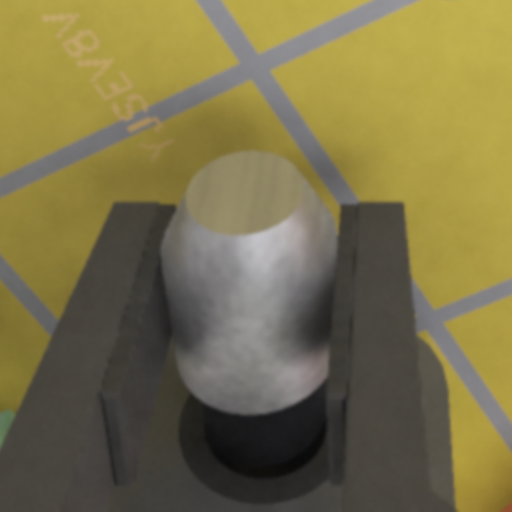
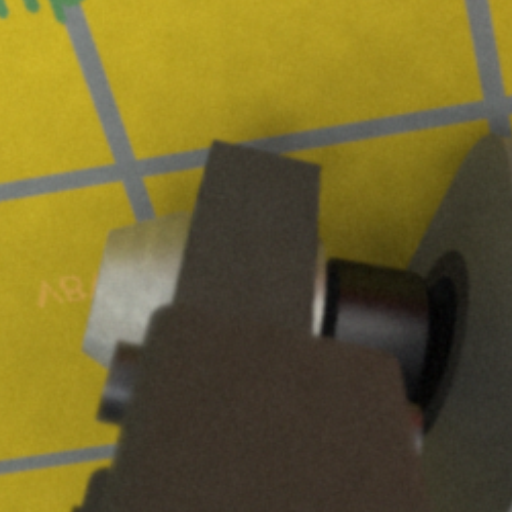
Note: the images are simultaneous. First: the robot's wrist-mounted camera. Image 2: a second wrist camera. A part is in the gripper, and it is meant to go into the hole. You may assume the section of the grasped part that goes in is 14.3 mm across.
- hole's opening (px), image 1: (266, 423)
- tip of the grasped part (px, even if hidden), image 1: (266, 419)
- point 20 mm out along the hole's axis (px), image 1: (273, 294)
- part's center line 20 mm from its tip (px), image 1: (255, 302)
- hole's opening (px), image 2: (430, 343)
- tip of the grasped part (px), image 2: (424, 341)
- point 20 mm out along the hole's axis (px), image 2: (260, 290)
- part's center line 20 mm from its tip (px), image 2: (247, 313)
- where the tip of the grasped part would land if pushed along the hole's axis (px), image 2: (430, 343)
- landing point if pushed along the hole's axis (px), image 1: (266, 424)

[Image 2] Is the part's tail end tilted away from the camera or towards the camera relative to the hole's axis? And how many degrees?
0°

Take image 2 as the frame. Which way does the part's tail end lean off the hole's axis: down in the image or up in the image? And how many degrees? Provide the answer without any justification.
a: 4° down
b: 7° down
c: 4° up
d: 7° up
b
